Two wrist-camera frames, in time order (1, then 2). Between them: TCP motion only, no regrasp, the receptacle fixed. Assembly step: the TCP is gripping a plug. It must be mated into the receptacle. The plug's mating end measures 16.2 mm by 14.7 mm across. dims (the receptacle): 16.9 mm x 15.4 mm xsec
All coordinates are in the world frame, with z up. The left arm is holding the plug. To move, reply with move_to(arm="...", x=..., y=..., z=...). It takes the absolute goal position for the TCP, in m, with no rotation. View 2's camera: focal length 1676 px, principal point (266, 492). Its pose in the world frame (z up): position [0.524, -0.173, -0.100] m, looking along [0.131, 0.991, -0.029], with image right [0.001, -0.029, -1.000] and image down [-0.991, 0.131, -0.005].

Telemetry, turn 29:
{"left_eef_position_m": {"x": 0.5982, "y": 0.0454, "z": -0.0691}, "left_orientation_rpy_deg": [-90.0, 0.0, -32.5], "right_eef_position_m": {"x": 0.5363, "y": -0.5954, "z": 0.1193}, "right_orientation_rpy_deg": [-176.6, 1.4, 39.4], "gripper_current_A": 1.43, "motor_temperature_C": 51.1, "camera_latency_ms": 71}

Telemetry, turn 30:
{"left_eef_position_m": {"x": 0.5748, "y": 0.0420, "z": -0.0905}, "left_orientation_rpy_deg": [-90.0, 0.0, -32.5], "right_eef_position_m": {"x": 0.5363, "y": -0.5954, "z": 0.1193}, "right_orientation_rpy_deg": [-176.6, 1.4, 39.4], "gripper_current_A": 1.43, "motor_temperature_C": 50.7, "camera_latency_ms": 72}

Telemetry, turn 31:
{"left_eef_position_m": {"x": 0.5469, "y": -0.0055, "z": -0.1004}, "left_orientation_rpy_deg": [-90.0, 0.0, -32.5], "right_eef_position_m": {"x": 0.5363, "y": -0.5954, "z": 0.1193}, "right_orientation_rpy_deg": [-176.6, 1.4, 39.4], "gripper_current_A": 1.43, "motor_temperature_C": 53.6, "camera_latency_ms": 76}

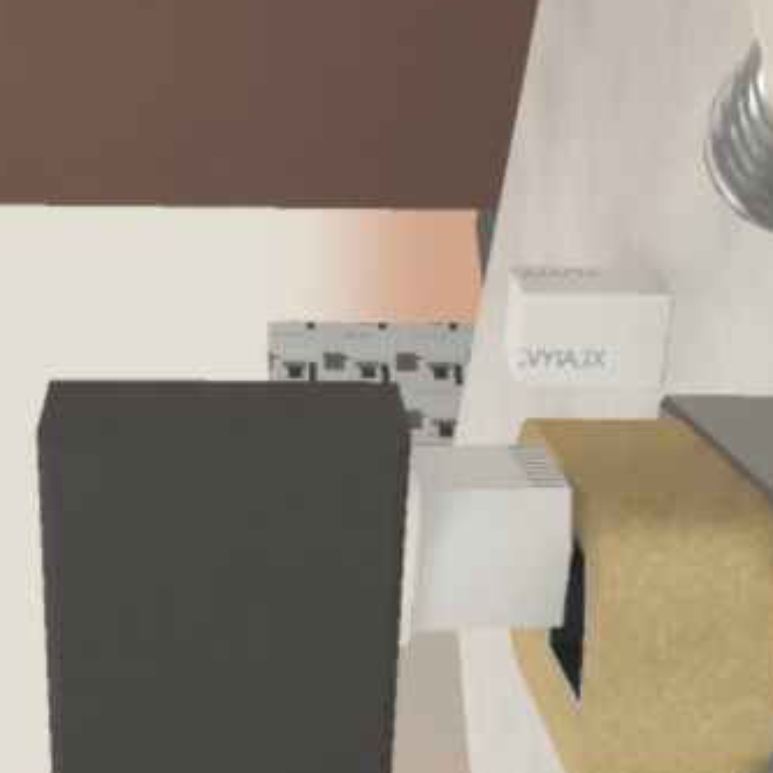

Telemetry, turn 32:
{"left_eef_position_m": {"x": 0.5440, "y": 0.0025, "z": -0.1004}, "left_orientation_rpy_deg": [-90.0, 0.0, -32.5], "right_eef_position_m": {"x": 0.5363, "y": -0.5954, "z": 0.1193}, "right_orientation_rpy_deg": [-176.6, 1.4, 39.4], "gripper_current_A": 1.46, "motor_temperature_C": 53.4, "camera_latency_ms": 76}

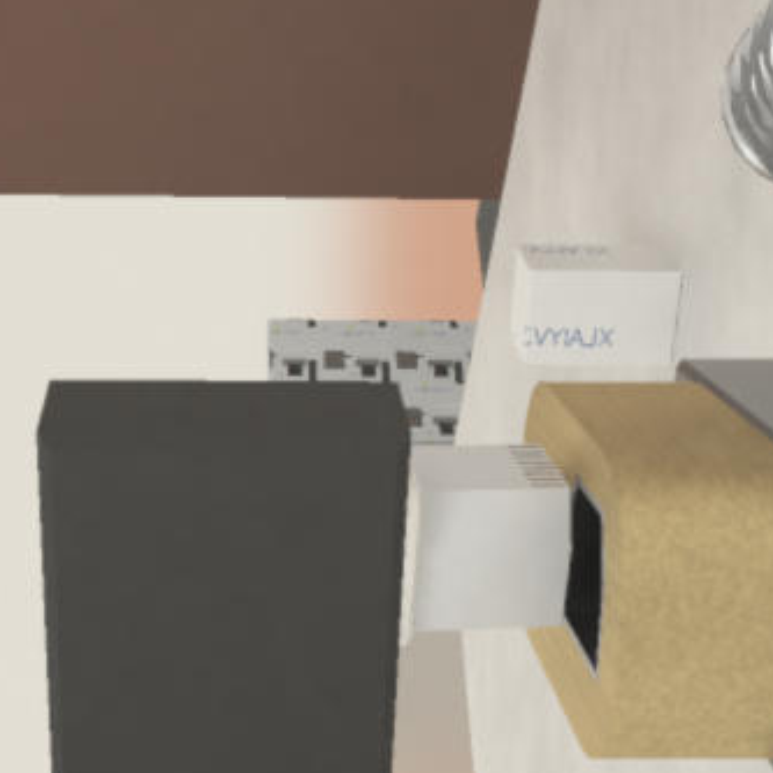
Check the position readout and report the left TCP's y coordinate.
0.0025 m
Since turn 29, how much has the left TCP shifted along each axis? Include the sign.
{"x": -0.0542, "y": -0.0429, "z": -0.0313}
